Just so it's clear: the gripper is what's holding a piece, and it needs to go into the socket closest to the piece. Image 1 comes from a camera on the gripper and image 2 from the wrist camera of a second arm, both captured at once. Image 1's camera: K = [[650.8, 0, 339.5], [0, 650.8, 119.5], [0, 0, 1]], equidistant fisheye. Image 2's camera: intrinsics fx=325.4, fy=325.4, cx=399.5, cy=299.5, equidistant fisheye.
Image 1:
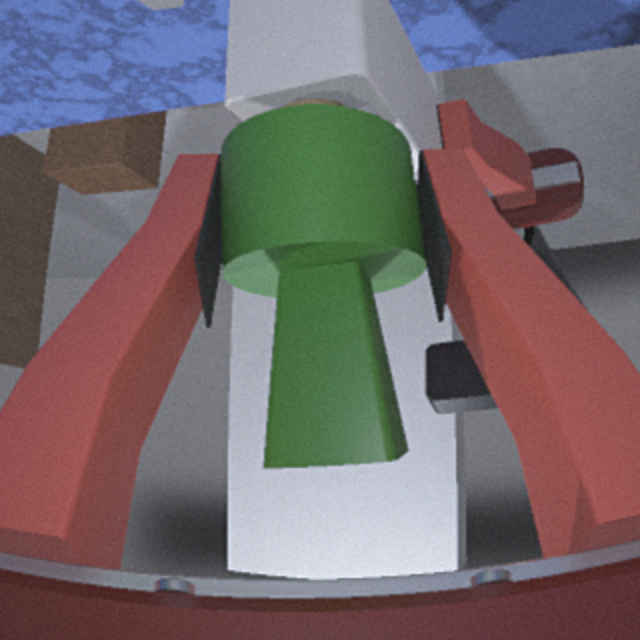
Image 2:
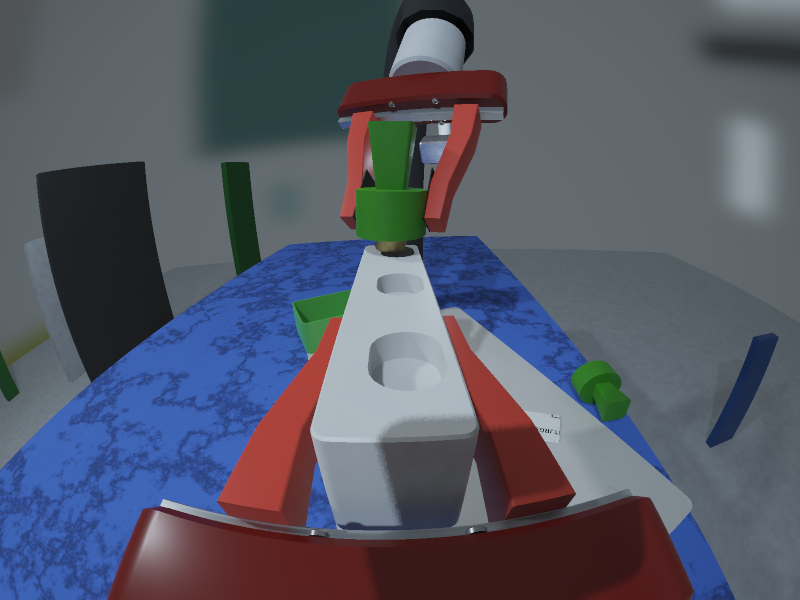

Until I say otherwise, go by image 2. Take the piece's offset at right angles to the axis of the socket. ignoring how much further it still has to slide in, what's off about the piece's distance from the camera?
it's too far
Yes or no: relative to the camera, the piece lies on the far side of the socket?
Yes
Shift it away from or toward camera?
Toward
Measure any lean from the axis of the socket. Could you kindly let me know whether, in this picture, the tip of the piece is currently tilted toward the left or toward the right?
The tip is tilted toward the left.
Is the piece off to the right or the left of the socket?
It's off to the left.
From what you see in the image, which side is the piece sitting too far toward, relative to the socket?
The left
